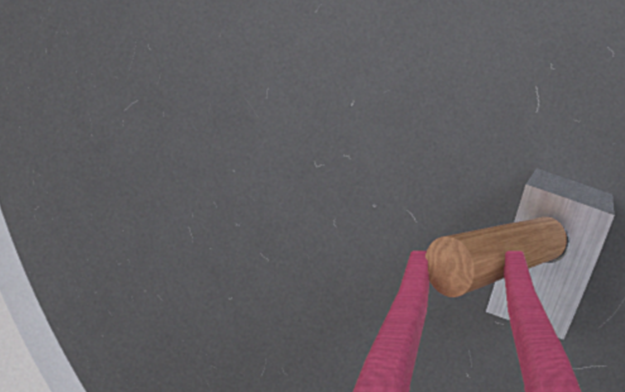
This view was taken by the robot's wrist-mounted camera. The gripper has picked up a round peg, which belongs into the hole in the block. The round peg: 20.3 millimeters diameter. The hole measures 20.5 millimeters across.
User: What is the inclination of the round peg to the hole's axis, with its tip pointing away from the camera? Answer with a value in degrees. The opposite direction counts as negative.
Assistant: 5
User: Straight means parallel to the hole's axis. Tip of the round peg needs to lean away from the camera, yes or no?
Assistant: No
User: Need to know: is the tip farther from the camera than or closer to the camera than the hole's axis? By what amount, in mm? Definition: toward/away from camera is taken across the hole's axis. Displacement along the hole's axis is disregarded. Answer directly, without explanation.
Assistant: 3 mm closer
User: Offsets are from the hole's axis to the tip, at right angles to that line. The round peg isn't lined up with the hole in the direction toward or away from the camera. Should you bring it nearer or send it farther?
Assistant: Farther
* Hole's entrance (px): (547, 241)
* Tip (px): (546, 238)
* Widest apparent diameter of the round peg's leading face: 44 px
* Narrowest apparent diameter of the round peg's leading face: 39 px
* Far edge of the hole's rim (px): (540, 260)
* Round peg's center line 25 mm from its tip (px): (521, 245)
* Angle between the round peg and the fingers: 43 deg
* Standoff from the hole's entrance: 5 mm
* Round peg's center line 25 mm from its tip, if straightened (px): (539, 258)
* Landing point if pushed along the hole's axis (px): (547, 234)
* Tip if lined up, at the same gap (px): (545, 245)
